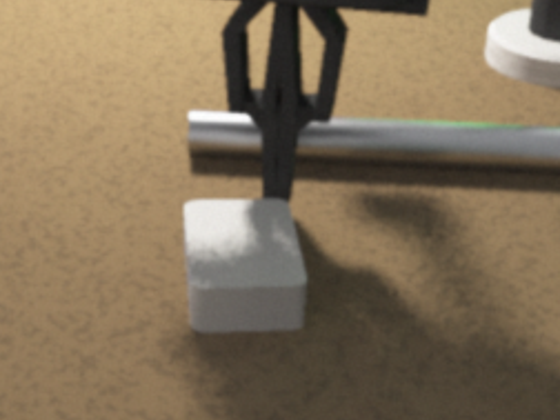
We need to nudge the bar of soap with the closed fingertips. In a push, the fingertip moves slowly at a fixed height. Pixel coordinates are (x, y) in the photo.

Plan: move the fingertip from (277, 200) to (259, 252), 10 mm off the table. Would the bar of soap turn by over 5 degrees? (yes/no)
yes
